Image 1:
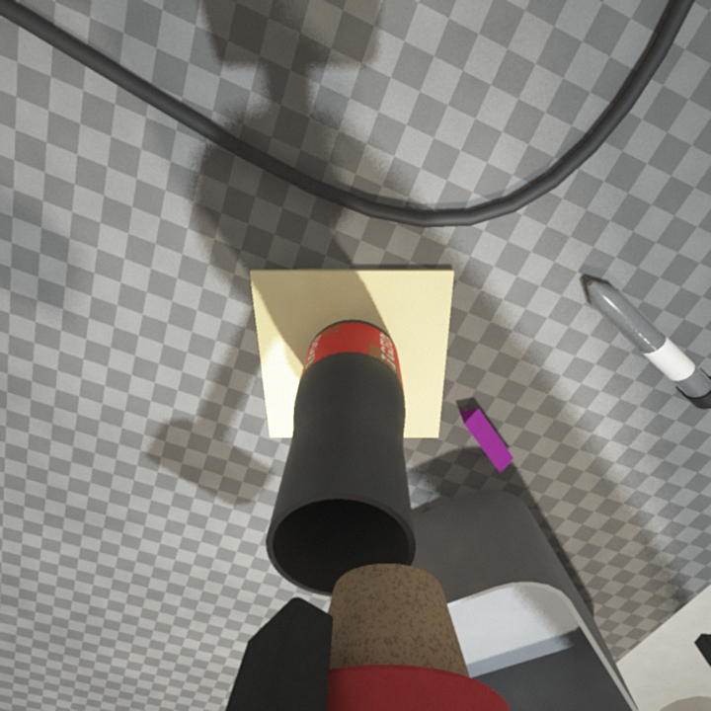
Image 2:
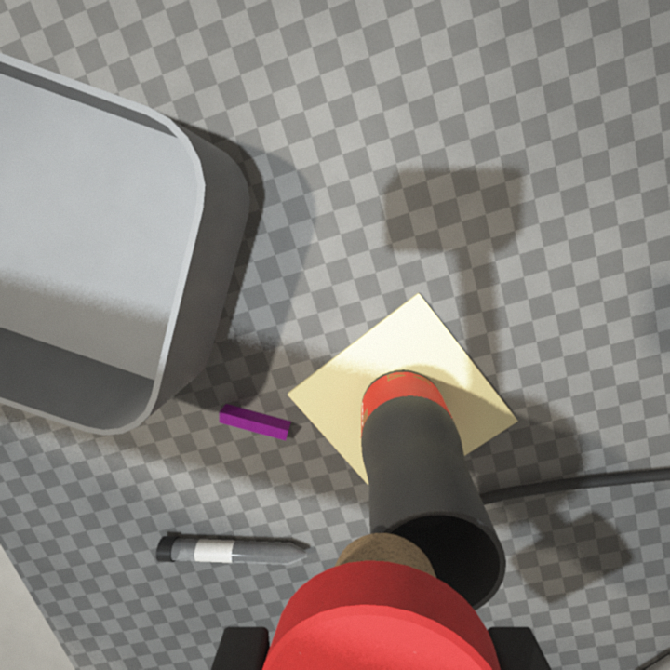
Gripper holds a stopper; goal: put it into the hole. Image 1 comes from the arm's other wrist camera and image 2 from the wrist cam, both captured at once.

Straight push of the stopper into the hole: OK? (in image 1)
No. Tilt the stopper's back end 8° nearer to the camera, pivoting on its leading end. Shift the stopper 11.7 mm to the left and 9.2 mm nearer to the camera. Then push it straight in.
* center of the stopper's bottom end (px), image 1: (387,592)
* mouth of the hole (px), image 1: (340,549)
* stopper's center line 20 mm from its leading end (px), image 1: (390,694)
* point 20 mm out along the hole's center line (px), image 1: (335,635)
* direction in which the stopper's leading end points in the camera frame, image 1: [0.03, -0.56, 0.83]
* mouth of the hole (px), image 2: (437,566)
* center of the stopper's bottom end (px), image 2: (384,579)
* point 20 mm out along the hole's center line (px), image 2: (454,640)
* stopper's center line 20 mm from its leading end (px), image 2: (382,648)
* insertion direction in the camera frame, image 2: [0.06, -0.25, 0.97]
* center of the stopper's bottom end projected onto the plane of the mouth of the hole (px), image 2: (383,564)
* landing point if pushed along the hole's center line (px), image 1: (387,575)
